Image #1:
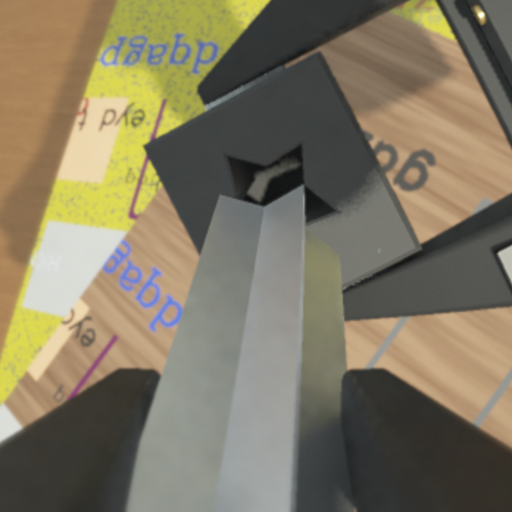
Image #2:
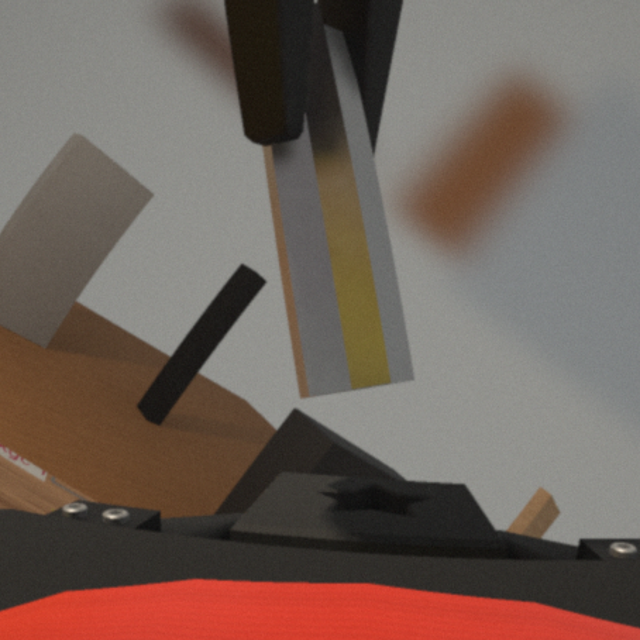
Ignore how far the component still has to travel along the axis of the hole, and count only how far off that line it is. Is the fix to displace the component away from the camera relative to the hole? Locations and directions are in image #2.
No
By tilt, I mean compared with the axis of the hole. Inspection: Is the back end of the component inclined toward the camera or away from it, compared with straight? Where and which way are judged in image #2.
The back end is inclined 4° away from the camera.
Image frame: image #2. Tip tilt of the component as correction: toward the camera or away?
As correction, the tip should be tilted 4° away from the camera.
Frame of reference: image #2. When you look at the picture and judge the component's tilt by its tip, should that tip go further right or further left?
The tip should go further left.
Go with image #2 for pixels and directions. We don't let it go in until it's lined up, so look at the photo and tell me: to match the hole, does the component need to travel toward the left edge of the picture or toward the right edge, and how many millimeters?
Toward the right edge, 5.7 mm
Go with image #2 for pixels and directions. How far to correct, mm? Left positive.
-5.7 mm
